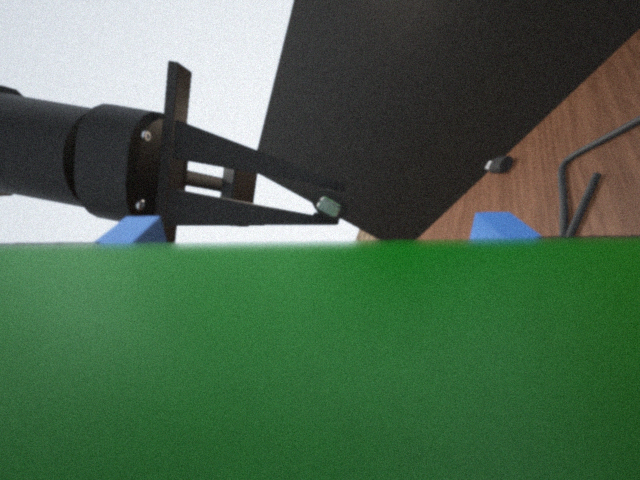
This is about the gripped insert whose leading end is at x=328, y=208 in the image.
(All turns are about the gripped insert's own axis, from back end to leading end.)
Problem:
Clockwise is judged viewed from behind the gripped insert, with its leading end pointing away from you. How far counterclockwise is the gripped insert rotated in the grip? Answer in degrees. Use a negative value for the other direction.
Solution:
19
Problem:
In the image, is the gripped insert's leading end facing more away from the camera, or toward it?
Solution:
toward
